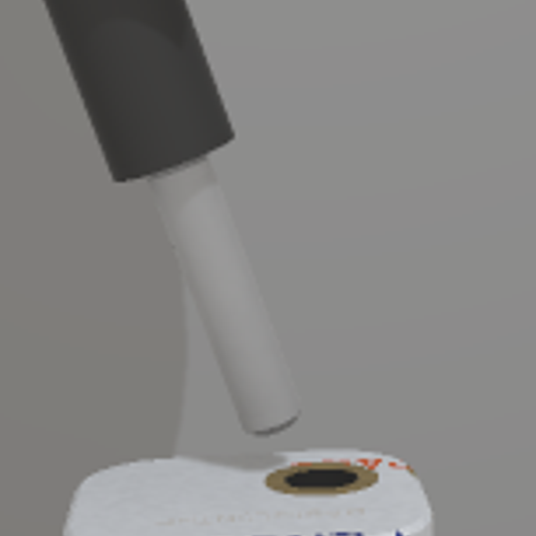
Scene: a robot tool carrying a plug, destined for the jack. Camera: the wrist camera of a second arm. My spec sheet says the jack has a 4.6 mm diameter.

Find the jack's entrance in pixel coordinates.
(321, 479)

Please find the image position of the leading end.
(275, 426)

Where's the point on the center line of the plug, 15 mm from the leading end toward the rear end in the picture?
(191, 204)

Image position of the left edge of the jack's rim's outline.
(284, 480)

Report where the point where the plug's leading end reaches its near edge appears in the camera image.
(276, 433)

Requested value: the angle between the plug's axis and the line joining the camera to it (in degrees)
74

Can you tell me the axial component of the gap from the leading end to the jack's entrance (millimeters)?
3

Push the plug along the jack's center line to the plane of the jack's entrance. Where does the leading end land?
(277, 469)

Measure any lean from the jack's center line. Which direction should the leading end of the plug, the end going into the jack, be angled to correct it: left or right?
left

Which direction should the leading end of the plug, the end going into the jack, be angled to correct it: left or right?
left

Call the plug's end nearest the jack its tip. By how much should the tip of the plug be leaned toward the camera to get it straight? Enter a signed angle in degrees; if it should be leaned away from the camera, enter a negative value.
2°

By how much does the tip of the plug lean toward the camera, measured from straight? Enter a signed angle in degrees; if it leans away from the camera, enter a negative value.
-2°

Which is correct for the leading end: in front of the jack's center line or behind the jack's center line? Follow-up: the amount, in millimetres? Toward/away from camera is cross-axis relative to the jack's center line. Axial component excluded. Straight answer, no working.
3 mm behind
